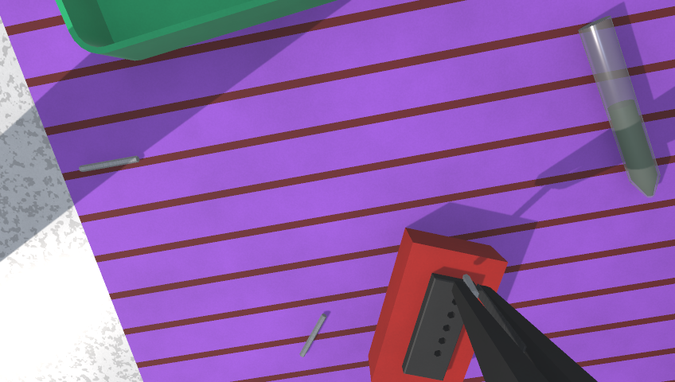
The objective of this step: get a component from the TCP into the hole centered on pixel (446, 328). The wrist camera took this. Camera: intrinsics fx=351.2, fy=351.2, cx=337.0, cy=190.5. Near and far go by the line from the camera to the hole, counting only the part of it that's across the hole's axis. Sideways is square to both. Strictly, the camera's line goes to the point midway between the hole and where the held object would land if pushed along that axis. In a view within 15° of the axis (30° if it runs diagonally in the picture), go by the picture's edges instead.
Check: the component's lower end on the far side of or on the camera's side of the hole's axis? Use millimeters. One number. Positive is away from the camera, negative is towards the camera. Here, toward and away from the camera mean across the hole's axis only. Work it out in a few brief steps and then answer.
Leading end at (466, 277), hole at (446, 328)
Gap along the axis ≈ 0.7 mm
Pushed straight in, it lands at (465, 276)
Its miss has a component of 37.5 px towards the camera
Scale that way ≈ 1.8 px/mm
Offset = 37.5 / 1.8 = 20.8 mm
=> -20.8
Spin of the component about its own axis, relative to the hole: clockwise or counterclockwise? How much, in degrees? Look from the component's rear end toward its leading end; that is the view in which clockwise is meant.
Hard to tell from this view: somewhere between 3° clockwise and 37° counterclockwise. A closer look or another angle would help.
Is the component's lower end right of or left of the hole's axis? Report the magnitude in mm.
Right, 20.4 mm
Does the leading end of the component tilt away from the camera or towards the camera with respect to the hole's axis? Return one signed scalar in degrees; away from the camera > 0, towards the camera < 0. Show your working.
If it were straight, the component would be seen about 34° from end-on
It's seen about 14° from end-on
Its rear end leans 34 - 14 = 20° towards the camera, so its leading end points away from the camera
=> +20
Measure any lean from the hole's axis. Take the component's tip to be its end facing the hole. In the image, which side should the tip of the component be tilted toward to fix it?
Left
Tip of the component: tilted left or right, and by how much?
Right by 4°
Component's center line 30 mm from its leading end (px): (474, 294)
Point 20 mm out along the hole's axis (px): (460, 356)
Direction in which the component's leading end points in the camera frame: [0.24, 0.01, 0.97]
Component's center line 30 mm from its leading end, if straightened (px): (492, 314)
